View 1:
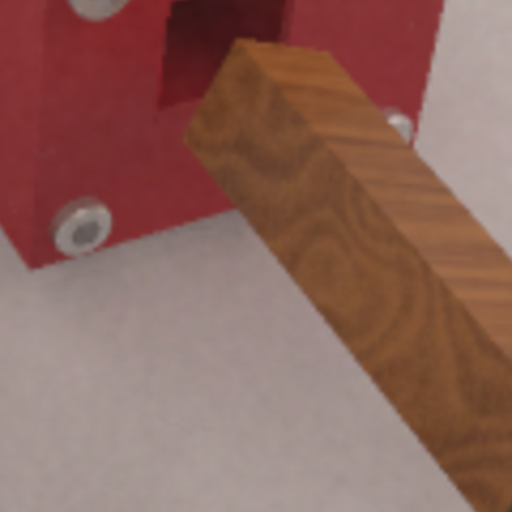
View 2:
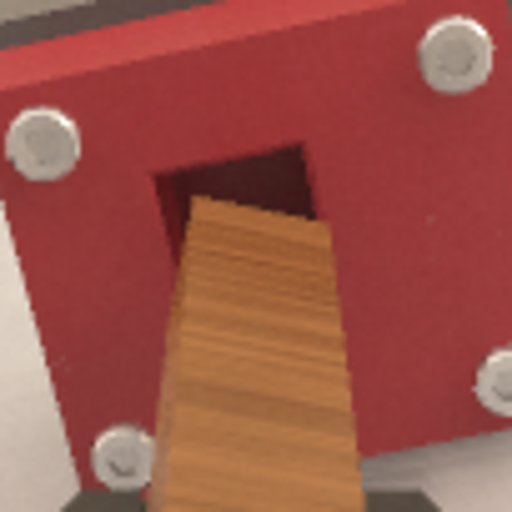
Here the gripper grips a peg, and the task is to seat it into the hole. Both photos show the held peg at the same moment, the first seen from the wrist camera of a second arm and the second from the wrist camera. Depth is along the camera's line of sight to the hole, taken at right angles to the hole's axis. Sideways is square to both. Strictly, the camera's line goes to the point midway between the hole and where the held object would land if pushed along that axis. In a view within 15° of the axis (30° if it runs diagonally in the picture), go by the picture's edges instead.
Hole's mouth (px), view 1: (226, 45)
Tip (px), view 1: (254, 94)
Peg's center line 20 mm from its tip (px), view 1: (355, 215)
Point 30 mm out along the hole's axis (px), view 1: (377, 224)
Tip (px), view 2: (247, 275)
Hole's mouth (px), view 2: (243, 236)
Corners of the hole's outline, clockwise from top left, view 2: (152, 179), (301, 147), (331, 292), (186, 321)
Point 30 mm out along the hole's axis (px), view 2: (241, 341)
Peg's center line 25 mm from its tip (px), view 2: (247, 368)
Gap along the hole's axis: 6.4 mm
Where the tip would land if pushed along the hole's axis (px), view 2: (247, 254)
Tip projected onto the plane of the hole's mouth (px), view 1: (224, 58)
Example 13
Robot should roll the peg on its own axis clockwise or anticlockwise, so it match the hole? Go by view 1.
anticlockwise
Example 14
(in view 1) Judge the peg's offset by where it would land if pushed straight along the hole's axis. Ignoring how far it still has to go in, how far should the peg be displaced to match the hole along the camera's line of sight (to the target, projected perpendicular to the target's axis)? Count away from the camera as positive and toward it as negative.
-1.6 mm
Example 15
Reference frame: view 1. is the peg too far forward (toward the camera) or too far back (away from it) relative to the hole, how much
too far back, 1.6 mm
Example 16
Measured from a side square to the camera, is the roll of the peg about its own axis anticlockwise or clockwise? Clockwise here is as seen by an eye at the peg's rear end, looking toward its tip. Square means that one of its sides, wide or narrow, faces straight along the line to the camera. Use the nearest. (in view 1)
Anticlockwise
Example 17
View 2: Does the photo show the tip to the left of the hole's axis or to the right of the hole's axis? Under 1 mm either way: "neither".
neither
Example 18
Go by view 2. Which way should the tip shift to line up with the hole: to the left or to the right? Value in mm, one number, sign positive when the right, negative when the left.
-0.5
